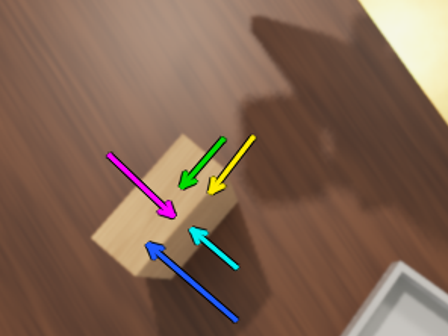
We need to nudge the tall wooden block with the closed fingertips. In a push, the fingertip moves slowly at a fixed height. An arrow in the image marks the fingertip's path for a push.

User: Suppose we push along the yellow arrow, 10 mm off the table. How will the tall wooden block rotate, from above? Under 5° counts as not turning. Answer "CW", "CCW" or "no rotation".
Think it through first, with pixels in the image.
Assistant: The push goes from (252, 137) to (210, 191).
In the image, it goes mostly down.
The center of mass is at (176, 216). Projected to the push's height, it's at (186, 224).
The push's line passes through the center of mass.
Pushing down, through the center of mass, slides it with almost no turn.
Answer: no rotation
